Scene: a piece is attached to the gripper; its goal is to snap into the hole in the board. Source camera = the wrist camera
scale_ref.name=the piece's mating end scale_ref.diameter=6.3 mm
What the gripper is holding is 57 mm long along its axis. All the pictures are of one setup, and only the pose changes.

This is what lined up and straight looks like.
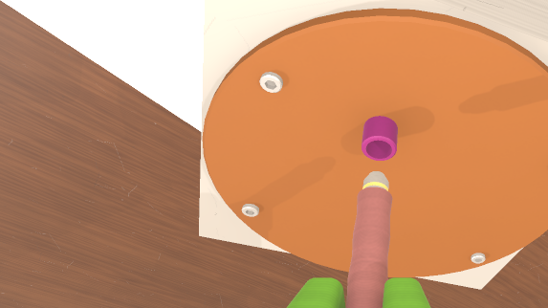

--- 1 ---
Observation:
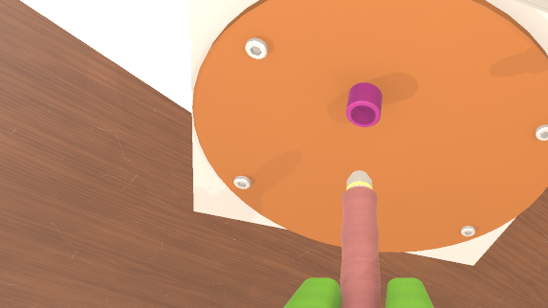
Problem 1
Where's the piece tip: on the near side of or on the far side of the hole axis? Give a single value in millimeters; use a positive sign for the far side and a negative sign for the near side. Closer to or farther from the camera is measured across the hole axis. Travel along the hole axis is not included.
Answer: 3.3

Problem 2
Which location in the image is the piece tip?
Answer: x=359, y=175

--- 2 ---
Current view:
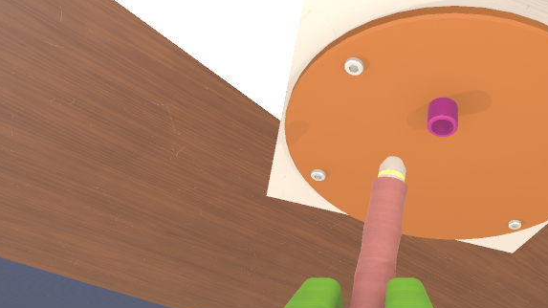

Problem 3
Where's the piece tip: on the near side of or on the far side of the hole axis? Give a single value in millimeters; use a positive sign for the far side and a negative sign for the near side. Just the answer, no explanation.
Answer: -16.6

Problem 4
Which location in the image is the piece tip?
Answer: x=394, y=160

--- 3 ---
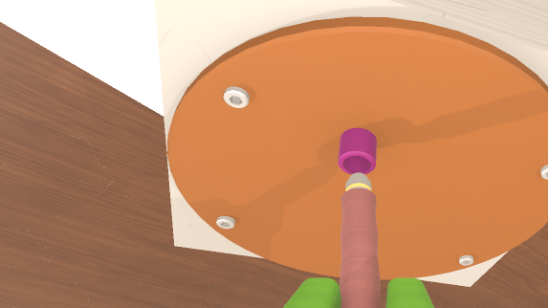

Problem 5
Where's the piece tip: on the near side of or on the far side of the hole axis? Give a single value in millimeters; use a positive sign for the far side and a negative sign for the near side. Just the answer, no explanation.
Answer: 3.5

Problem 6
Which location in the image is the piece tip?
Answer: x=358, y=177

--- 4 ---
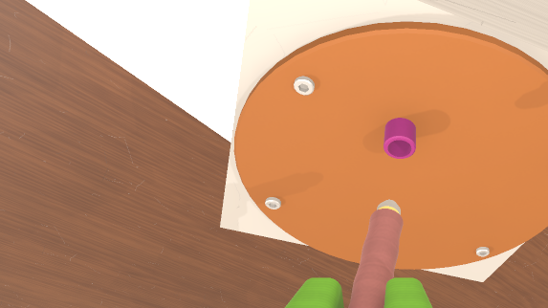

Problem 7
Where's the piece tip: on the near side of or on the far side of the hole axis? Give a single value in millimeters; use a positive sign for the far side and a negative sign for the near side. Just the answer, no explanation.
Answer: 1.8

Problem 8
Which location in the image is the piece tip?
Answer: x=389, y=205

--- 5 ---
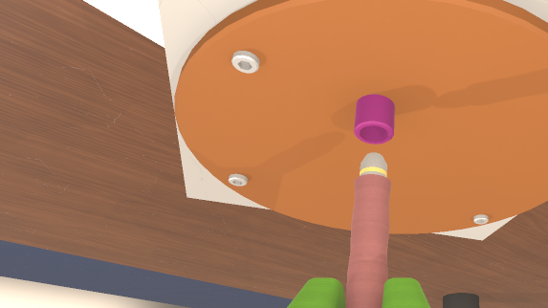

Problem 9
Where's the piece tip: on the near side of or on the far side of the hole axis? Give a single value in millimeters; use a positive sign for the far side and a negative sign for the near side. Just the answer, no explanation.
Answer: 3.6

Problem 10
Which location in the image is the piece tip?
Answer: x=374, y=156

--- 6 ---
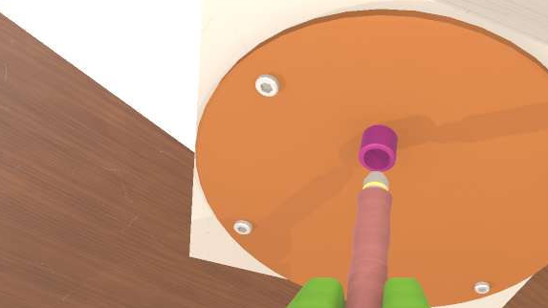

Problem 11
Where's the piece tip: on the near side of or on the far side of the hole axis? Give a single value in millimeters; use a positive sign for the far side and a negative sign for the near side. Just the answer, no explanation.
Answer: 3.1

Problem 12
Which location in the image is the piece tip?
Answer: x=376, y=176

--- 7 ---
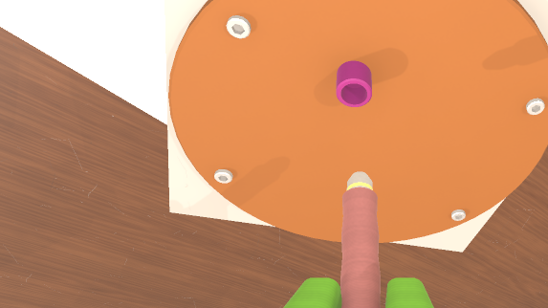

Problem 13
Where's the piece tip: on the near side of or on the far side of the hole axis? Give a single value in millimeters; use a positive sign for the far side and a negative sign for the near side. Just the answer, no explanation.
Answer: 10.3

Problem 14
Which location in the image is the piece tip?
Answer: x=359, y=176
